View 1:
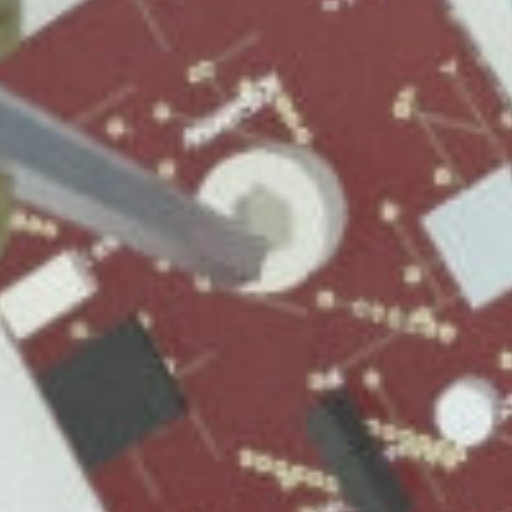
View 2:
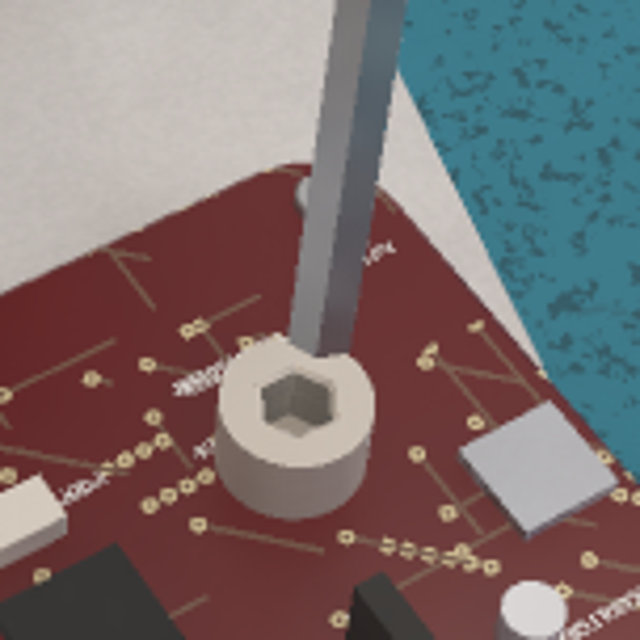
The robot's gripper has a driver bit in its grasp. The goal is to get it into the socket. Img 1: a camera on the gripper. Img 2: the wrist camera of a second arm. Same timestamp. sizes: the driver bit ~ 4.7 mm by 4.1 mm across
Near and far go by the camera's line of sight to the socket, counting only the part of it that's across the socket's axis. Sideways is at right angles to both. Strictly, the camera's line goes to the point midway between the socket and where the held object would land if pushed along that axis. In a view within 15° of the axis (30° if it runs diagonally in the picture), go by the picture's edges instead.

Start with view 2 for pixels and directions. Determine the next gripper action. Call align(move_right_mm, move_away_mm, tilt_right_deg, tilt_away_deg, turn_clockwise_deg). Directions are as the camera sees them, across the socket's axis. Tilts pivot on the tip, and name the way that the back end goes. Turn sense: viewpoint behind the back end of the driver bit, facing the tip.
align(-1.0, 1.2, -1, -15, -13)

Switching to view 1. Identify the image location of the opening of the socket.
(259,222)

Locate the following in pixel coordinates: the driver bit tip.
(238,258)

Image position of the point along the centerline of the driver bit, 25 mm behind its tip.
(157,218)

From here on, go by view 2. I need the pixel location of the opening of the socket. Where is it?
(296,401)

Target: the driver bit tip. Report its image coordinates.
(319,339)

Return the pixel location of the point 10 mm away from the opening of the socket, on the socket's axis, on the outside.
(307,313)

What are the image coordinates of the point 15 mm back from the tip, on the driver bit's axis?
(348,150)

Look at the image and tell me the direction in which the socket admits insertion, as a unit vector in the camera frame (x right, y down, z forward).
[-0.05, 0.58, 0.81]

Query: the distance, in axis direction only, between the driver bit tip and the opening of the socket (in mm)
9.0

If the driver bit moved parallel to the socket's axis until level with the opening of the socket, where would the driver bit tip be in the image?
(310,417)

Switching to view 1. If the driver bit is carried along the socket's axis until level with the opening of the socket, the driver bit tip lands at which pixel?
(270,240)

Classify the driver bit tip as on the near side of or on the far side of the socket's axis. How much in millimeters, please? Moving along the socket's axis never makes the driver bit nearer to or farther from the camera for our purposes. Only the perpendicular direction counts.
0.1 mm to the near side

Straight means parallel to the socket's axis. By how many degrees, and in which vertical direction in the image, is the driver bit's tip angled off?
11° down

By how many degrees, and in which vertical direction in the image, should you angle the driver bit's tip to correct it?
11° up
